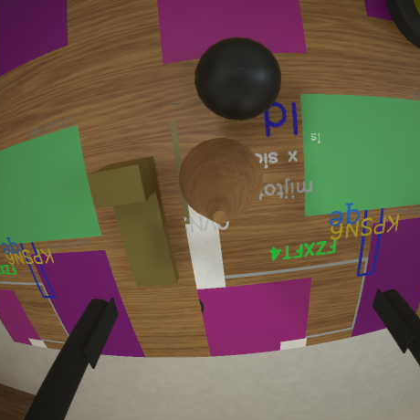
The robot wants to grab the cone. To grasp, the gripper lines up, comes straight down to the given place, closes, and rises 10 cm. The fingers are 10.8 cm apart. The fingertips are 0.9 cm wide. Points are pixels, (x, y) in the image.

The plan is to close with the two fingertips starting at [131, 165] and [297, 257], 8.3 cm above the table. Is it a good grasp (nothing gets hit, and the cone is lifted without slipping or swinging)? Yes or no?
Yes
